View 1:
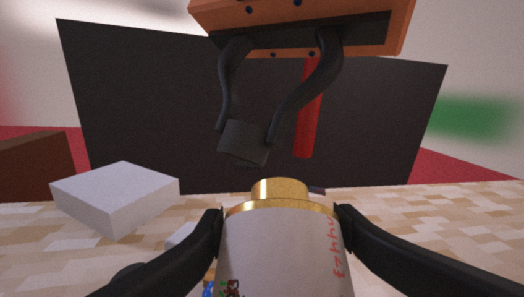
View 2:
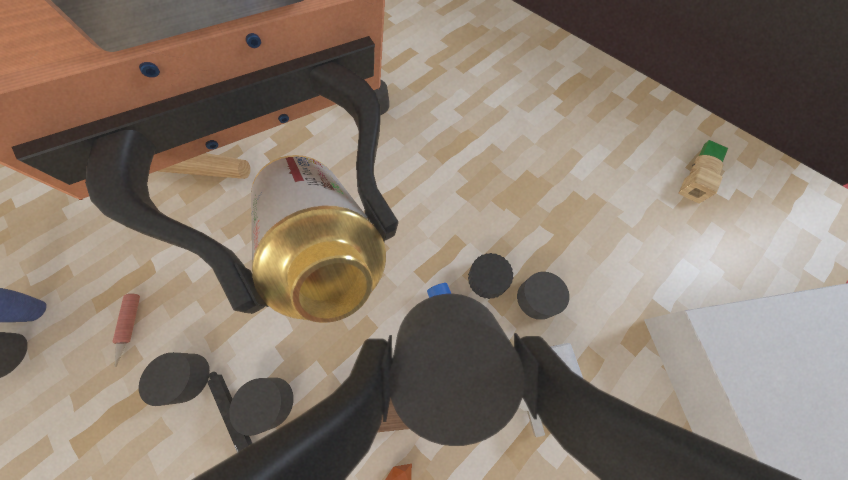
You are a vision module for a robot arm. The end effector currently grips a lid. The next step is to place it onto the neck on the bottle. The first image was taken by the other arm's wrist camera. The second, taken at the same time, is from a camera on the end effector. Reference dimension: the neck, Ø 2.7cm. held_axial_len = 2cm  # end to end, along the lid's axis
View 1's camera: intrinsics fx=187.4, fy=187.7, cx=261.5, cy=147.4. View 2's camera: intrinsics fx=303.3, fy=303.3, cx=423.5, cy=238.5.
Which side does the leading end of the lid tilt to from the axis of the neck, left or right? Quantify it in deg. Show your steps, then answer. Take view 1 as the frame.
Leading end at (240, 158)
20 mm back along its center line: (250, 130)
If it were straight, that would be at (243, 136)
The difference has a component of 7.4 px right
At about 1.44 px/mm, that's 7.4 / 1.44 = 5.1 mm
Its back end leans asin(5.1 / 20) = 15° that way, so its leading end points left
Answer: 15 deg left
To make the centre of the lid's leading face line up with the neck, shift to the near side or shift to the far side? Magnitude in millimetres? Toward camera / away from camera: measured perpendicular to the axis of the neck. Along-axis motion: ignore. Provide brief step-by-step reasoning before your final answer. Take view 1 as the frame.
View 1: leading end at (240, 158), neck at (279, 190)
View 2: leading end at (449, 344), neck at (334, 291)
Let g be the gap along the axis, d the offset away from view 1's camera, and s the offset to the right in view 1
s ≈ -22.8 mm
In view 1 it looks 20.4 mm out along the axis: 0.89 g - 0.44 d - 0.06 s = 20.4
In view 2 it looks 28.2 mm out along the axis: 0.62 g + 0.77 d + 0.16 s = 28.2
Solving: g = 29.9 mm, d = 17.3 mm
Answer: 17.3 mm to the near side
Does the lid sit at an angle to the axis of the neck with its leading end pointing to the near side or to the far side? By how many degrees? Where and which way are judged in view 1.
32 deg to the far side
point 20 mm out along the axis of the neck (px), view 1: (278, 157)
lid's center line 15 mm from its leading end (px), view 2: (454, 371)
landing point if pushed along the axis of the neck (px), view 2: (409, 289)
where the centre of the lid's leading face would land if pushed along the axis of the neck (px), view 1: (234, 202)
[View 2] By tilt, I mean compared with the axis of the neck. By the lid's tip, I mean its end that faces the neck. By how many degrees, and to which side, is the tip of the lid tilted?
16° to the right
